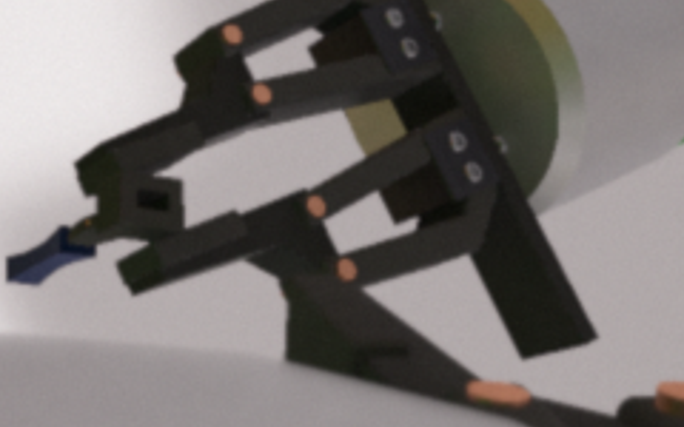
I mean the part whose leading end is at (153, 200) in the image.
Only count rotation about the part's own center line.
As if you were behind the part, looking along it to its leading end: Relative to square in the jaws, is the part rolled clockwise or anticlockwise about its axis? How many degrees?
anticlockwise, 26°
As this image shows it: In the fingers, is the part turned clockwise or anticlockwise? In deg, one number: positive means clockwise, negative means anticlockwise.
26
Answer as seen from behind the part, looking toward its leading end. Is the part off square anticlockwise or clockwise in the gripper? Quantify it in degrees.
anticlockwise, 26°
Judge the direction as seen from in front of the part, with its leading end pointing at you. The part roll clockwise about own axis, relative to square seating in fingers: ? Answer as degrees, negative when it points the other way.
26
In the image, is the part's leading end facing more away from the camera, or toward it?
toward
